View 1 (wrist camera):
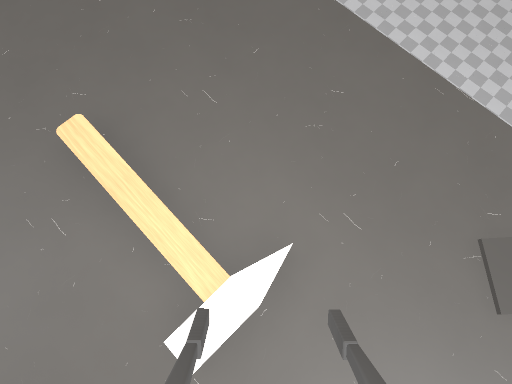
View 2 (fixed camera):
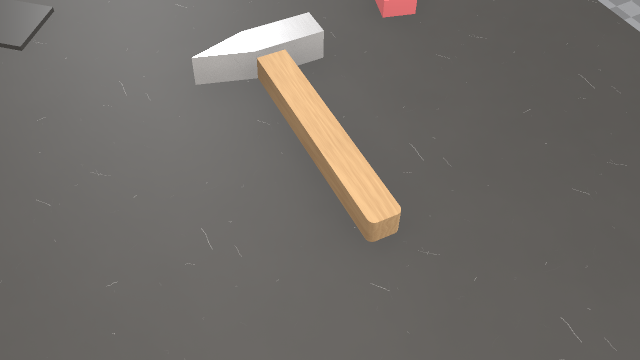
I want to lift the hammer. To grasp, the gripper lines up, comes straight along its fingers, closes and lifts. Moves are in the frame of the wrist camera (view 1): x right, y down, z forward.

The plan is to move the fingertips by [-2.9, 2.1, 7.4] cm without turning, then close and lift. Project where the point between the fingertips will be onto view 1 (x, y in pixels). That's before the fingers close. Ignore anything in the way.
[225, 306]

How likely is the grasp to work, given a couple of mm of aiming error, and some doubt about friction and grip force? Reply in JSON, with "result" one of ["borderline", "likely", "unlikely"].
{"result": "unlikely"}
